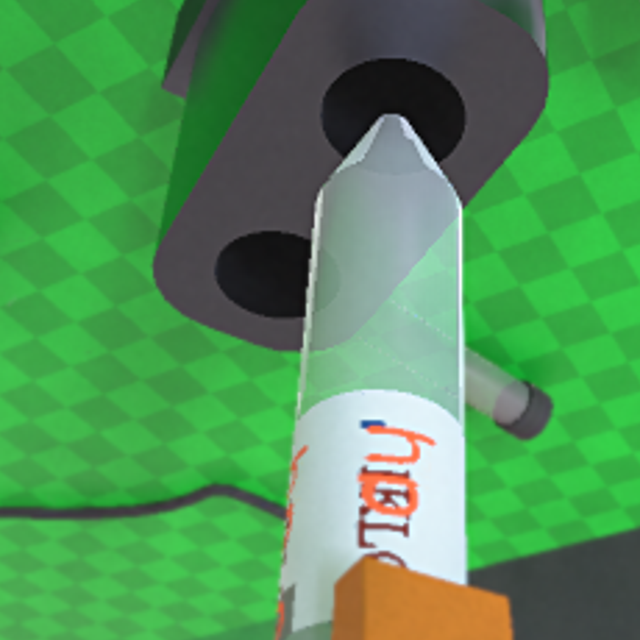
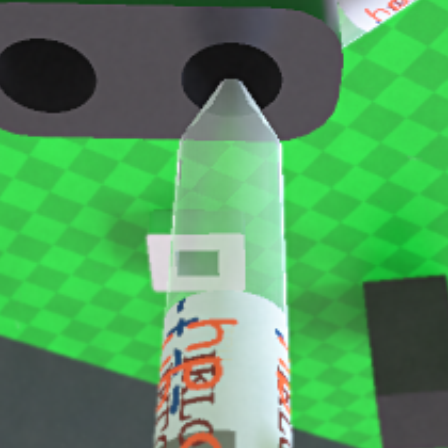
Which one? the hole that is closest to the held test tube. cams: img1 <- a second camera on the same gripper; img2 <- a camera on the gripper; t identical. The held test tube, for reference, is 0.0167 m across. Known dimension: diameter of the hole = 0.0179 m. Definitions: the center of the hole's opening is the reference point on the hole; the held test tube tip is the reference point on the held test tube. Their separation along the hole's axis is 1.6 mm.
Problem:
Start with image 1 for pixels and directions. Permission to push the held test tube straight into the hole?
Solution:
Yes. It's lined up and straight, so guide it straight in.
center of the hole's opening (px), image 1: (393, 119)
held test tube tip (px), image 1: (392, 127)
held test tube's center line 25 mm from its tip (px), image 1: (386, 277)
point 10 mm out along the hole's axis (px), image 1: (391, 174)
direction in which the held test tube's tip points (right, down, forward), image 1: [0.01, -0.81, 0.59]
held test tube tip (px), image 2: (231, 87)
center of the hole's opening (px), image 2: (231, 81)
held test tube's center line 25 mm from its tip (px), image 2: (228, 198)
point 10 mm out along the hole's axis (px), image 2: (230, 121)
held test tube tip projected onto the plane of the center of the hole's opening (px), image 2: (231, 80)
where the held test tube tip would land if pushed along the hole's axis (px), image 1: (392, 118)
